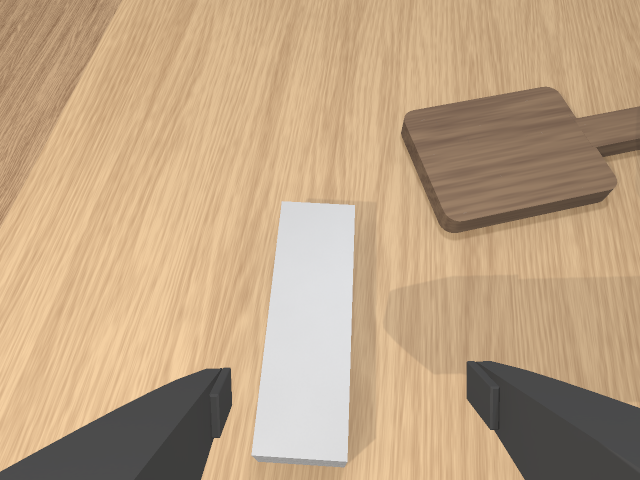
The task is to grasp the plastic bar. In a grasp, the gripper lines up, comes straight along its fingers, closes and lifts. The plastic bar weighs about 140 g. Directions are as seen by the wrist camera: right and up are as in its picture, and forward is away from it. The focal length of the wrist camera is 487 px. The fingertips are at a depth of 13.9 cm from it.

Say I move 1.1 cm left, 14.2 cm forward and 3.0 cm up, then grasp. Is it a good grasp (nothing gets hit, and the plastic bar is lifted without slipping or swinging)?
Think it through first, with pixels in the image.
Open fingertips: [257, 260] and [373, 258]
Their height above the table: 1.0 cm
Way in: clear.
The fingers overlap it by 2.6 cm from their tips.
Width at the pads: 4.3 cm
Once gripped, the pads press on it about 5° from head-on.
Weight: about 140 g
Center of mass: [310, 323]
The pads can hold that.
Answer: Yes
